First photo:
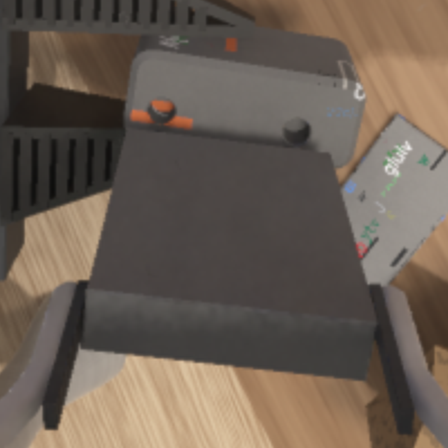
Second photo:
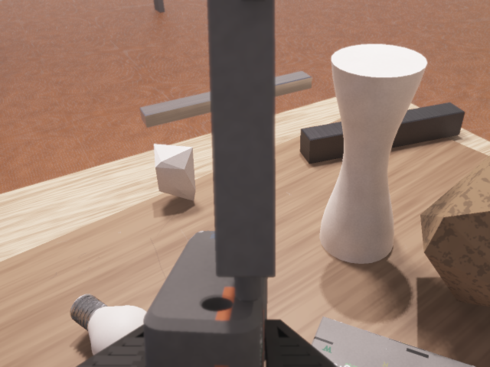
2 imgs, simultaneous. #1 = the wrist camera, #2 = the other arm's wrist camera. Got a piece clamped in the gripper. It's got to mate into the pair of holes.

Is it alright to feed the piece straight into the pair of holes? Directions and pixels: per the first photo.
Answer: No. Shift the piece 0.8 mm to the right and 5.5 mm nearer to the camera. Then push it straight in.

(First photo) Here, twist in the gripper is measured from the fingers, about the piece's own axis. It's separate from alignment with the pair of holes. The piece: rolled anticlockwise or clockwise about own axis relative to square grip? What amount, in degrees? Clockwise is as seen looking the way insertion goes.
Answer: 7 deg clockwise
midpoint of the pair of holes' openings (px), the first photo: (229, 122)
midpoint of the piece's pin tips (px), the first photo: (225, 147)
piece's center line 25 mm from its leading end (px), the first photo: (226, 207)
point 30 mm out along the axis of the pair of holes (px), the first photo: (229, 193)
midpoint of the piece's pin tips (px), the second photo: (251, 266)
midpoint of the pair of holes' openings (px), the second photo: (226, 270)
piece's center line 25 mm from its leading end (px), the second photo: (250, 154)
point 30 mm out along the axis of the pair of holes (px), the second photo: (225, 136)
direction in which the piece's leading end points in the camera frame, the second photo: [0.02, 0.98, 0.21]
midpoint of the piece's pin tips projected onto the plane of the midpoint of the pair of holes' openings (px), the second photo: (251, 271)
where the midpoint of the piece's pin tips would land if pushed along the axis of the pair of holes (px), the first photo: (225, 145)
